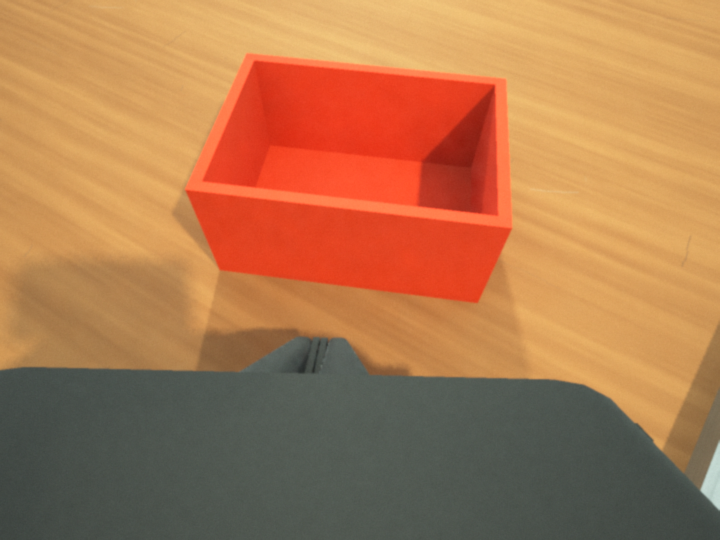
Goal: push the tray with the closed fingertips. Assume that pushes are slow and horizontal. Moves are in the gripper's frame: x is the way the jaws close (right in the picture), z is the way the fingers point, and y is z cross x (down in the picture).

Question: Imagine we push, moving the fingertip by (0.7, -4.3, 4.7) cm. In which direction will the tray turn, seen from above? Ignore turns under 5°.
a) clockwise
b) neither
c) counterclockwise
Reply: b

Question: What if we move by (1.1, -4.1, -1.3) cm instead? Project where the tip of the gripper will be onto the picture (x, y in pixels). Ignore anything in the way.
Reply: (363, 216)

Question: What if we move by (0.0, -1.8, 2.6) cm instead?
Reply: (327, 269)

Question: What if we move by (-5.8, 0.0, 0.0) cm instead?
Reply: (108, 351)

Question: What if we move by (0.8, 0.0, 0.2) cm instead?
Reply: (351, 353)

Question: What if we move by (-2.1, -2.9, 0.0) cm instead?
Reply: (240, 250)

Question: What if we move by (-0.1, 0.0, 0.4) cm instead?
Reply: (319, 350)

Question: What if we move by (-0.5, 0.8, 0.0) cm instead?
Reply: (303, 382)
